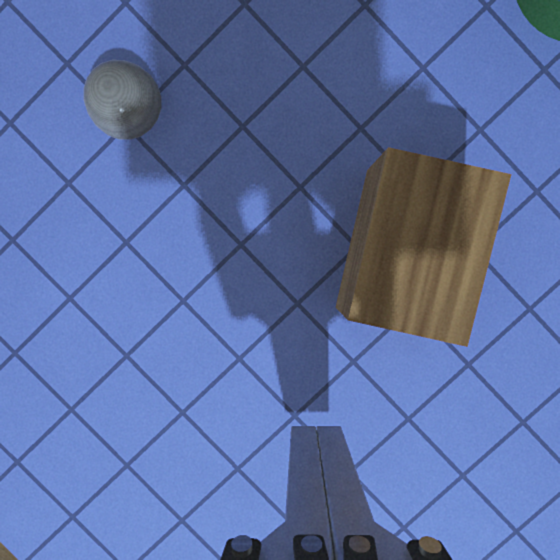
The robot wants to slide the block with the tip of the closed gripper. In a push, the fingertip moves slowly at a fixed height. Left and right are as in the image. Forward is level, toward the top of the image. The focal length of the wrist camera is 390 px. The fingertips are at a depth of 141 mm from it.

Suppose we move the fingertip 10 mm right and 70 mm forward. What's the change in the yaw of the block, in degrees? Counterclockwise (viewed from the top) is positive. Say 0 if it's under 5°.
-33

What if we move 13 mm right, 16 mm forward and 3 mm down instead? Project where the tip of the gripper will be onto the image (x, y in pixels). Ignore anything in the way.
(351, 409)

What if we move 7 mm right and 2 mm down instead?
(333, 452)
